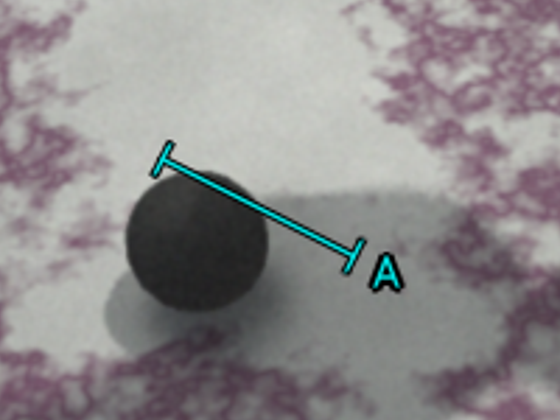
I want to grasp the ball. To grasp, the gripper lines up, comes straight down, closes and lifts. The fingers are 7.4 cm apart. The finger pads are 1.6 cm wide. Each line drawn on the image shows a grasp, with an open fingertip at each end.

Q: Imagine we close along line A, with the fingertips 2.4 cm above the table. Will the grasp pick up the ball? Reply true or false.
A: false
